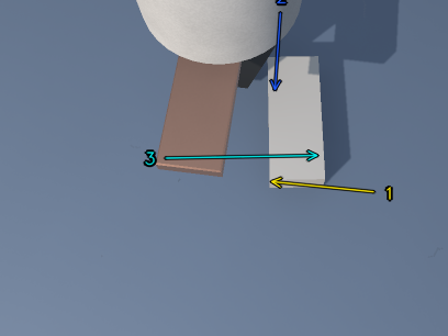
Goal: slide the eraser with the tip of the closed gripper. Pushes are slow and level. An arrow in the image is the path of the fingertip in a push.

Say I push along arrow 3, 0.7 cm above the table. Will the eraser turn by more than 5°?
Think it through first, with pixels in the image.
The push goes from (165, 158) to (316, 155).
In the image, it goes mostly right.
The center of mass is at (294, 120).
The push's line passes below the center of mass.
Pushing right, below the center of mass, turns it counterclockwise.
Answer: Yes.
